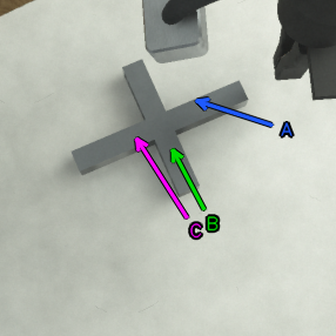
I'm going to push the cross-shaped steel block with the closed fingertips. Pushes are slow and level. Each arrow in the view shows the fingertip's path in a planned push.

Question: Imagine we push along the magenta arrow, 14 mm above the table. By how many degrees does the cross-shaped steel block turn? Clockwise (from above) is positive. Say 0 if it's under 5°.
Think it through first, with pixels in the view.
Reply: The push goes from [186, 217] to [137, 139].
In the view, it goes mostly up.
The center of mass is at [160, 128].
The push's line passes left of the center of mass.
Pushing up, left of the center of mass, turns it clockwise.
Answer: 25
